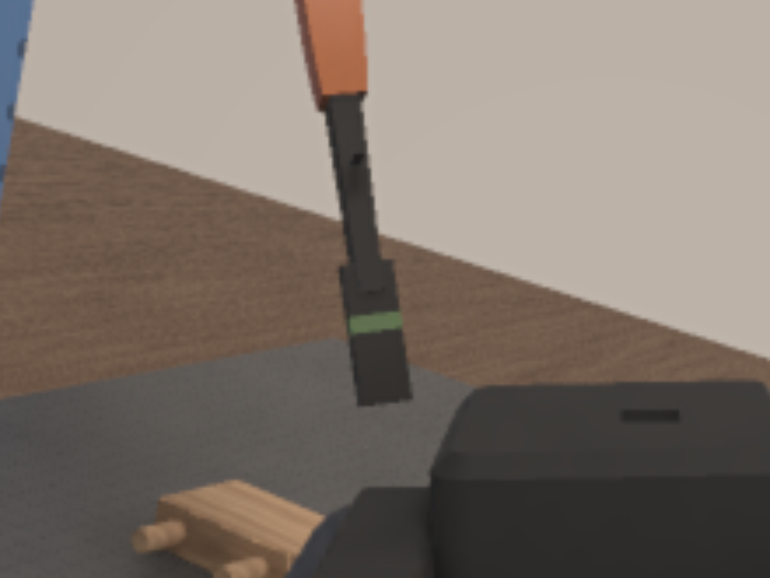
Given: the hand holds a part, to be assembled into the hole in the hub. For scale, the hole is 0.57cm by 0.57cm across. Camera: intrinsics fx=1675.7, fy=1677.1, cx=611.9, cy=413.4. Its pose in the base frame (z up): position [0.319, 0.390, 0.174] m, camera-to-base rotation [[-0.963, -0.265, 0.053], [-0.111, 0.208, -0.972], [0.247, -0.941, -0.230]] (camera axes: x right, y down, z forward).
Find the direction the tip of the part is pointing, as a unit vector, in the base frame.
[-0.40, 0.17, -0.90]
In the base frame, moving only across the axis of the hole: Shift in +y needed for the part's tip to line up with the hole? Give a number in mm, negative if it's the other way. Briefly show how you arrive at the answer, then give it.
Move right ≈ 26.0 mm, along [-0.95, -0.17, 0.26]
Move away from the camera ≈ -6.5 mm, along [0.17, -0.98, -0.05]
y: 26.0 × -0.17 + -6.5 × -0.98 = 2.0 mm
Answer: 2.0
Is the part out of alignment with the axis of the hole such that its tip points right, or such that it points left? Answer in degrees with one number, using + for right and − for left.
6
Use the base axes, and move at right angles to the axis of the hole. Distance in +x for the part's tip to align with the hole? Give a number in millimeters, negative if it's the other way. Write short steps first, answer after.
Move right ≈ 26.0 mm, along [-0.95, -0.17, 0.26]
Move away from the camera ≈ -6.5 mm, along [0.17, -0.98, -0.05]
x: 26.0 × -0.95 + -6.5 × 0.17 = -25.8 mm
Answer: -25.8
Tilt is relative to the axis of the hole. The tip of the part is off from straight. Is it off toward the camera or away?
toward
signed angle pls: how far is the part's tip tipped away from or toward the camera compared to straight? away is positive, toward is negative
-11°
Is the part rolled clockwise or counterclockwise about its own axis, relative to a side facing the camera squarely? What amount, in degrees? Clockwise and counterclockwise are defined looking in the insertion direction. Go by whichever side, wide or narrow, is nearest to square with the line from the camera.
Can't tell exactly from this view: somewhere between 8° clockwise and 25° counterclockwise. I'd look again from closer, or from another side.
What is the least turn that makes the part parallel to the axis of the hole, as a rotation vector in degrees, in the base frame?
[-10, -8, 3]
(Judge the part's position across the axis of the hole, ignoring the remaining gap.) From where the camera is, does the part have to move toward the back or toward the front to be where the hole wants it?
front
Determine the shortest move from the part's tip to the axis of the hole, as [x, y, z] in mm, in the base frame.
[-25.7, 1.9, 7.2]
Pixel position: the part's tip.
(385, 403)
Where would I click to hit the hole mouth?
(650, 416)
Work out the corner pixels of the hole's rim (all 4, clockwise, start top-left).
(620, 410), (678, 409), (681, 421), (621, 422)
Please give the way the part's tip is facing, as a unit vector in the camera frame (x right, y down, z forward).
[0.14, 0.99, 0.02]
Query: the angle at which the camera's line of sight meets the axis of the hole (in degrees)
78
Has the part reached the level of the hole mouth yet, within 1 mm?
yes
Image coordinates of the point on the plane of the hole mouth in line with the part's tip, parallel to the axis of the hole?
(385, 411)
